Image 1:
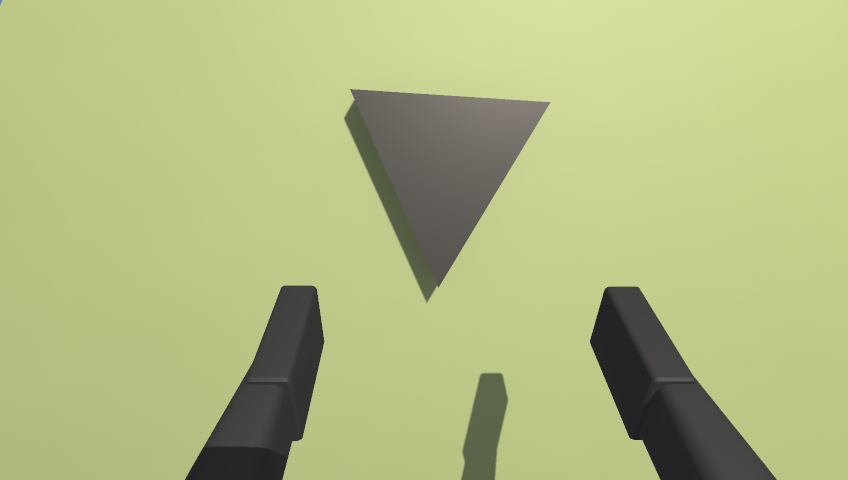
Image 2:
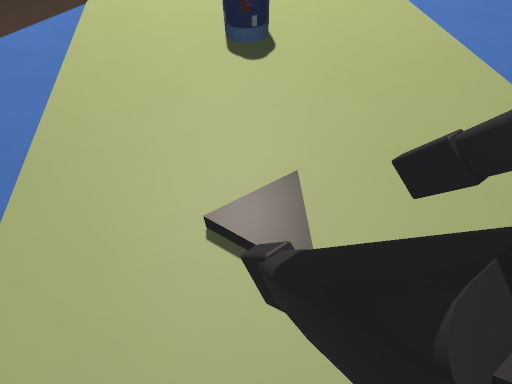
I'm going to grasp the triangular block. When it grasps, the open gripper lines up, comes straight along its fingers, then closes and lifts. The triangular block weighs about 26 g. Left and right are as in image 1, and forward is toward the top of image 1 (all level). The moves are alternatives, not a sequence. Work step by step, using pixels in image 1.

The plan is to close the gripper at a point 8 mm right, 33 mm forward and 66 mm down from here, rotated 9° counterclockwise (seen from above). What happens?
Open fingertips: (379, 200) and (552, 174)
Their height above the table: -1 mm
Way in: a finger hits the table at (365, 231).
Answer: A finger hits the table on the way in.

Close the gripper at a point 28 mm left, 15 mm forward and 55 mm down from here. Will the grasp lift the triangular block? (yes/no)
Open fingertips: (270, 238) and (456, 240)
Their height above the table: 10 mm
Way in: a finger hits the triangular block at (459, 252).
Answer: no

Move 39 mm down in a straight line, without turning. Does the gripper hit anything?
Path of the gripper's tip: (459, 315) to (448, 288)
Height above the table: 64 mm to 26 mm
Nothing is in the way.
Answer: No
